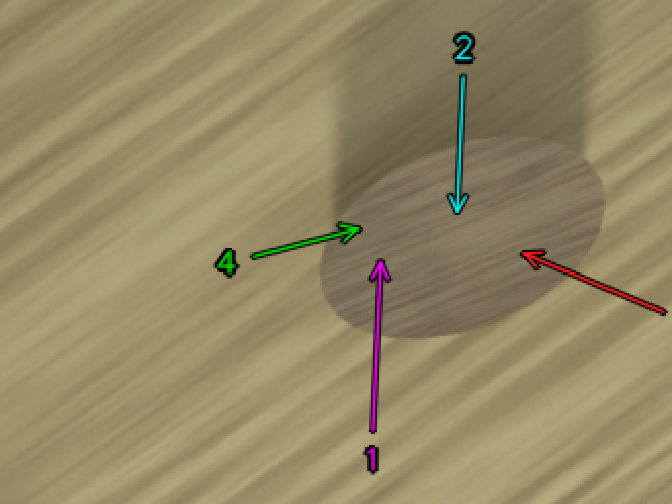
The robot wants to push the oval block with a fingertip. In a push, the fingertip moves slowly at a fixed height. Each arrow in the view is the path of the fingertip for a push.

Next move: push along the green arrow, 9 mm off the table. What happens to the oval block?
It slides along with almost no turn.
